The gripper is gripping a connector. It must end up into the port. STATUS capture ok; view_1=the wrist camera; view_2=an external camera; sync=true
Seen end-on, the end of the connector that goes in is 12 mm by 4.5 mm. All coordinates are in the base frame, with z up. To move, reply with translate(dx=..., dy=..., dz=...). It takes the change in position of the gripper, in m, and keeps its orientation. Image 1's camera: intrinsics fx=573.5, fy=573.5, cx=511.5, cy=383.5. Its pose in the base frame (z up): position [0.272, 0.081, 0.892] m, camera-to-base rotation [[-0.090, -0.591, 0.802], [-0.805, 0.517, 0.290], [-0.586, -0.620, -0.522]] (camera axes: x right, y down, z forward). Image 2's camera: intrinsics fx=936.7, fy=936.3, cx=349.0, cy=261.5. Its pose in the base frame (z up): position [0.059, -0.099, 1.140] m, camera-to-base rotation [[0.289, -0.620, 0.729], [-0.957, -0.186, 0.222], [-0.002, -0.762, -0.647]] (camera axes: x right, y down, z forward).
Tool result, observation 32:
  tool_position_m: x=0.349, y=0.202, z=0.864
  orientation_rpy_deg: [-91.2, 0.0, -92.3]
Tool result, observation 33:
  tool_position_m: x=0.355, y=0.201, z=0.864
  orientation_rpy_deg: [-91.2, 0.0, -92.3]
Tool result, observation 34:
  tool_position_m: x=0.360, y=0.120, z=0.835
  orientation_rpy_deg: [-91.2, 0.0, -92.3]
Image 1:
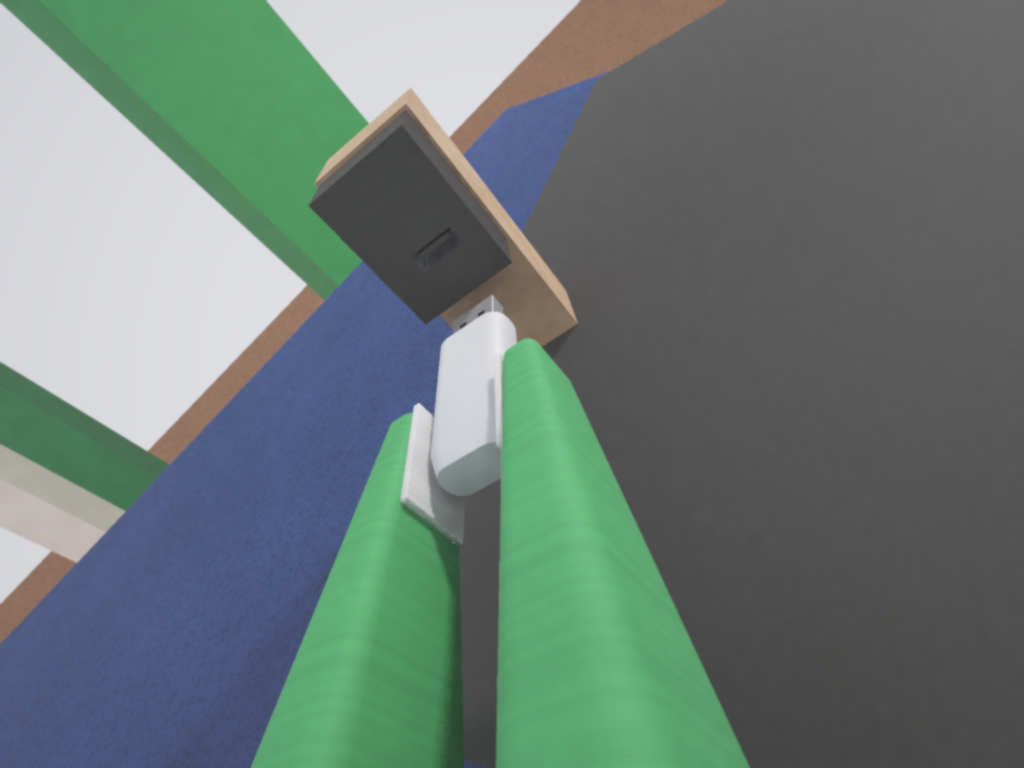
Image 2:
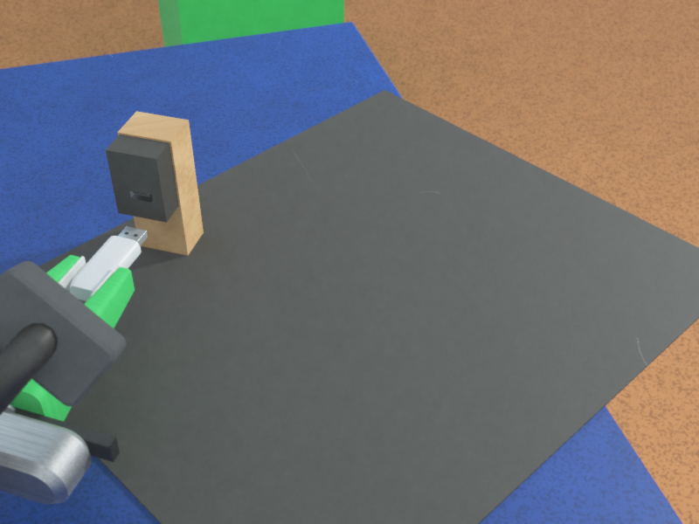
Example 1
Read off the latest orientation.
[-91.2, 0.0, -92.3]
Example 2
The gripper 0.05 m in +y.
translate(dx=0.000, dy=0.050, dz=0.000)
